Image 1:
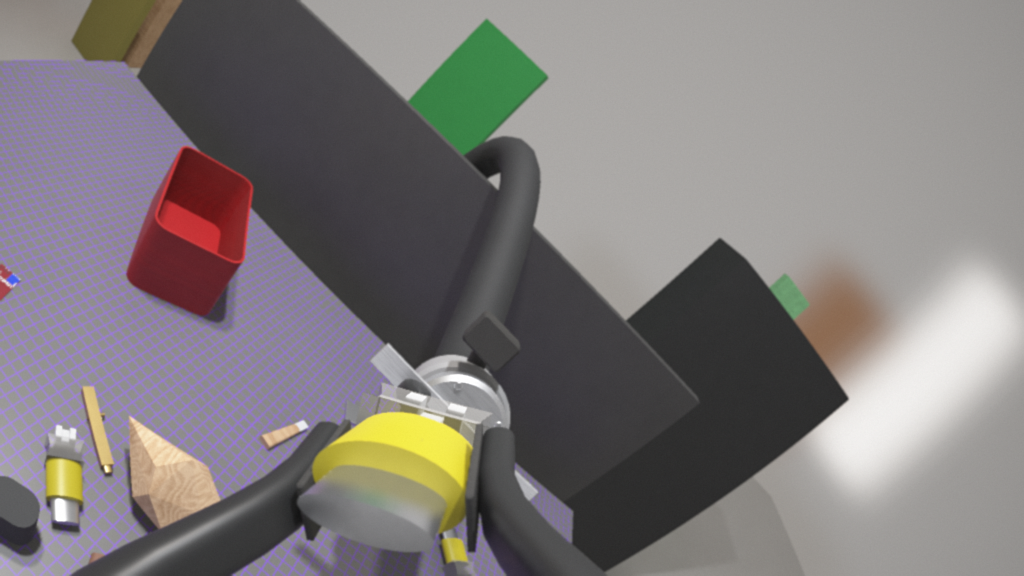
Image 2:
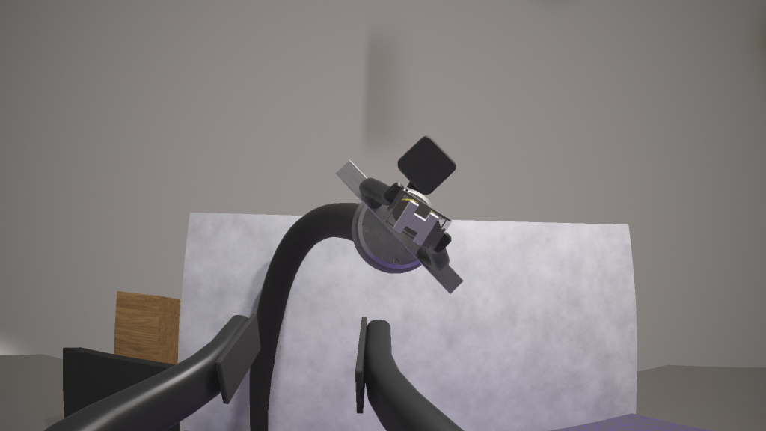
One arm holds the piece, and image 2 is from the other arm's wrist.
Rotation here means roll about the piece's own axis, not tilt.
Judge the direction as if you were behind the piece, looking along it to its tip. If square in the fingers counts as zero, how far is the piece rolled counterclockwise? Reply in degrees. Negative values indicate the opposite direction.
-15
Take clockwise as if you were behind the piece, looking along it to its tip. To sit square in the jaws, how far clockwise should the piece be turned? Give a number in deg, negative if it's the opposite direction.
-15
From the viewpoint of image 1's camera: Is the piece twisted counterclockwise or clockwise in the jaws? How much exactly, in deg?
15° clockwise
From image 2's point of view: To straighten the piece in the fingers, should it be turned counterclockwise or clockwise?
Clockwise
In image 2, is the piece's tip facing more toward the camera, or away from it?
Toward
